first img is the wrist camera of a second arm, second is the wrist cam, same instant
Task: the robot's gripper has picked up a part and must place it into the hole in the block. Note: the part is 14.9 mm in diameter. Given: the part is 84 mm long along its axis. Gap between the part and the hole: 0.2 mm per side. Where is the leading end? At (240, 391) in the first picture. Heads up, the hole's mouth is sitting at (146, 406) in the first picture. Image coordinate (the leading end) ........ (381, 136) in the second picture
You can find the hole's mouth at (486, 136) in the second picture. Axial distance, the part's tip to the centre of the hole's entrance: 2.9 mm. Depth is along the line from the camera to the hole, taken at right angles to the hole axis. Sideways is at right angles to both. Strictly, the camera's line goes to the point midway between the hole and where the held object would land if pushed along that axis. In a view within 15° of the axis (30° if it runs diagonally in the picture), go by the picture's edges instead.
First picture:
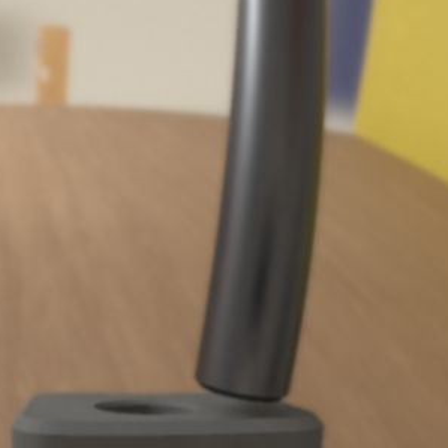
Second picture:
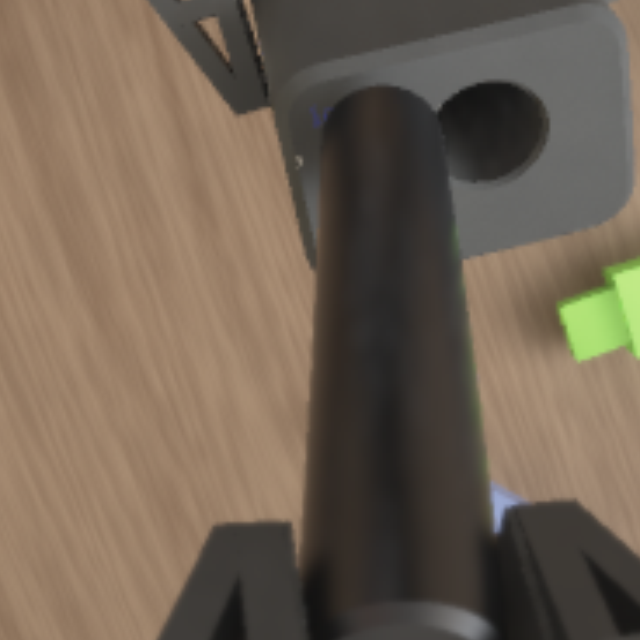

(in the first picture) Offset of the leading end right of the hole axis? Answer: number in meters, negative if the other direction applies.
+0.0145
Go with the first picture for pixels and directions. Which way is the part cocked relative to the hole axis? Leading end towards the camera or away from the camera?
Away
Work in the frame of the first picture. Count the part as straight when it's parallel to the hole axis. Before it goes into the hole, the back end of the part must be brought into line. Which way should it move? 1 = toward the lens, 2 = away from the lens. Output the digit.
2
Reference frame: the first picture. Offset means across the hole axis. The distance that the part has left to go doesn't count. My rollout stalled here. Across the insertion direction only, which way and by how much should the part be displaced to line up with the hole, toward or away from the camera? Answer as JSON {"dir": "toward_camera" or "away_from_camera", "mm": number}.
{"dir": "away_from_camera", "mm": 2.5}
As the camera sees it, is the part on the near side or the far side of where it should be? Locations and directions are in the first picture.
the near side
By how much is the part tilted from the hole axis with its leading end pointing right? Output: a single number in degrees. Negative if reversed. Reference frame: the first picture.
-9
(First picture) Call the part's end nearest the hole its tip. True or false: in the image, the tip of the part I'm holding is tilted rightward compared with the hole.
False
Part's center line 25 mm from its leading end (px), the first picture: (266, 226)
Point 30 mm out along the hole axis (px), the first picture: (147, 217)
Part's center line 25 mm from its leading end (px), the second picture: (387, 242)
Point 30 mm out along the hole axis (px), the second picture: (551, 280)
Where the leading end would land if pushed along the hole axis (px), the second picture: (377, 124)
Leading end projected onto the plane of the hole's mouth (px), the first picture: (239, 410)
